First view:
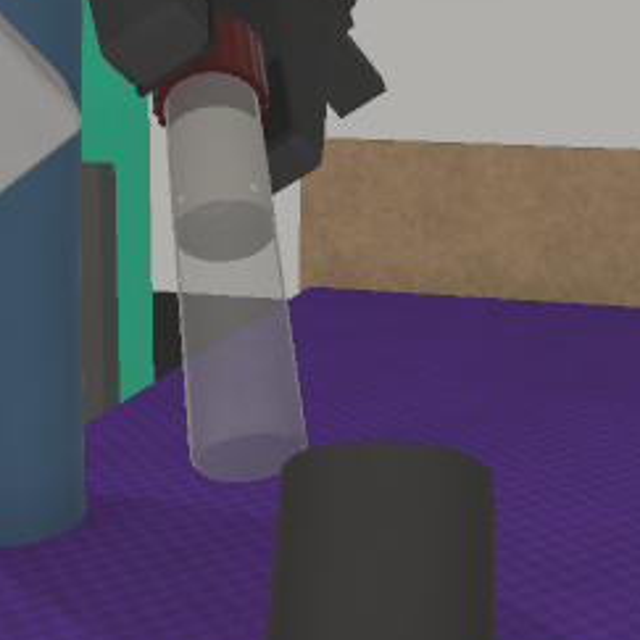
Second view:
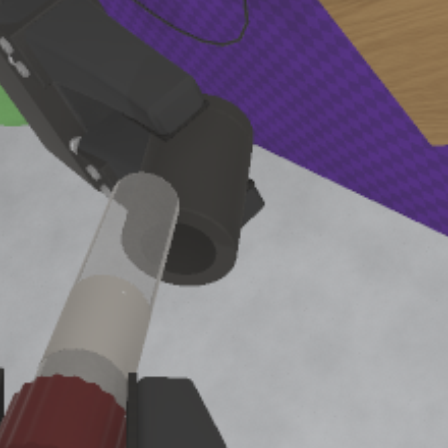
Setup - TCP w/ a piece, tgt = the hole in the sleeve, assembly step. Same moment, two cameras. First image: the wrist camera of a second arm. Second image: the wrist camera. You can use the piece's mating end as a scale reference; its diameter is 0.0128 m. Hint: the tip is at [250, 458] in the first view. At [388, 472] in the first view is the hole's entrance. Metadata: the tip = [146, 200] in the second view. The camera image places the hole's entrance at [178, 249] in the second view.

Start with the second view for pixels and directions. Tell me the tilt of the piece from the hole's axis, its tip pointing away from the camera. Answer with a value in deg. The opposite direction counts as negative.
14.7
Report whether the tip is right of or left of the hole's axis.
Left
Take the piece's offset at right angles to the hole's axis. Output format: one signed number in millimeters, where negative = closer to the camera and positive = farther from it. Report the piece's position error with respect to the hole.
-13.1
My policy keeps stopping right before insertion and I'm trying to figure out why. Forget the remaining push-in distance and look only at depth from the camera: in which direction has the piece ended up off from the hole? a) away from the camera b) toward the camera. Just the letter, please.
b
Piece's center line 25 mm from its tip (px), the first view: [230, 274]
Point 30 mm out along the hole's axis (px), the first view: [398, 230]
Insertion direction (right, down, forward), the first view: [-0.02, 0.88, -0.48]
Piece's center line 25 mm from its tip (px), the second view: [117, 283]
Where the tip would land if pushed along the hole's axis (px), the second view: [147, 193]
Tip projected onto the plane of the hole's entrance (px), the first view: [248, 473]
